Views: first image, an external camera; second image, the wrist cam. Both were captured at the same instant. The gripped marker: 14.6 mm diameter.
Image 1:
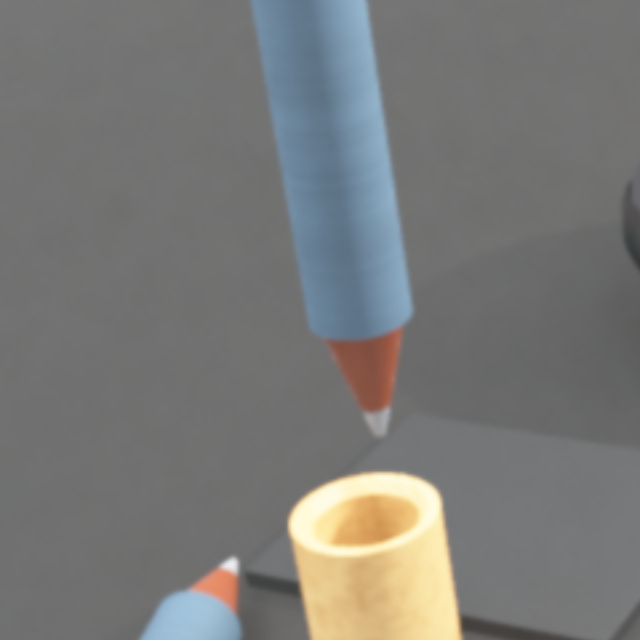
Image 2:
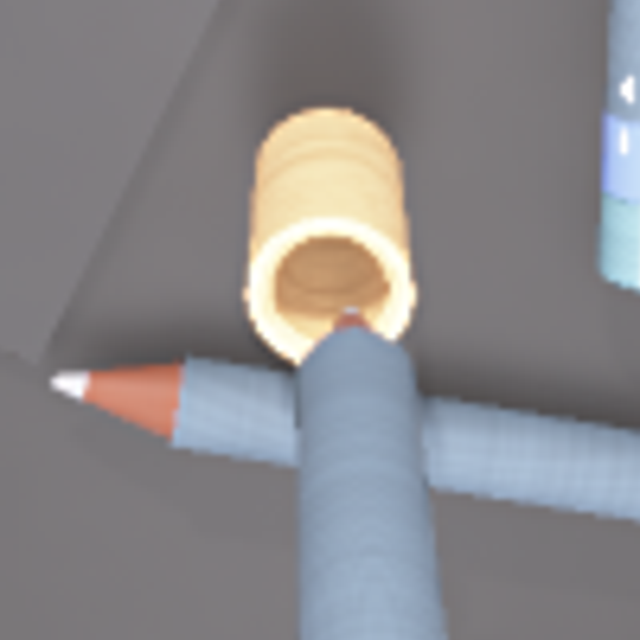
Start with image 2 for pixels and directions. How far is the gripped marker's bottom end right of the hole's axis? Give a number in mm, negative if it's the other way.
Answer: +2.7

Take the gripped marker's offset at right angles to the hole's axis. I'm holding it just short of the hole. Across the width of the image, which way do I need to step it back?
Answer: To the left.

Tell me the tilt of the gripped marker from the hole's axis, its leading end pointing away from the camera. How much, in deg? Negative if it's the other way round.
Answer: +0.1

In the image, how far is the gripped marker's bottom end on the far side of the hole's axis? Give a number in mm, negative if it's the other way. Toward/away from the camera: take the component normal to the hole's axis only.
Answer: -4.5

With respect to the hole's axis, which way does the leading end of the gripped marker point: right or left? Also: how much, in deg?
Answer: left, 0.8°
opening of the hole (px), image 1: [365, 513]
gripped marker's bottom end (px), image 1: [380, 434]
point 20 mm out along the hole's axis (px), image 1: [345, 397]
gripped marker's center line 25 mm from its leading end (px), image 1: [354, 281]
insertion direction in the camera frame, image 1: [0.08, 0.88, 0.47]
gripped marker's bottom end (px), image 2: [350, 311]
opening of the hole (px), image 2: [330, 294]
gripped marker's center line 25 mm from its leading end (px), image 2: [356, 403]
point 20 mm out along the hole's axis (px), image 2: [331, 361]
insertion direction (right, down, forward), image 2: [-0.08, -0.55, 0.83]
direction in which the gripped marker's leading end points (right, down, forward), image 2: [-0.10, -0.55, 0.83]
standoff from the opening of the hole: 14.8 mm
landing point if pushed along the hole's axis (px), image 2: [348, 264]
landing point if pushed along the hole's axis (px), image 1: [394, 519]
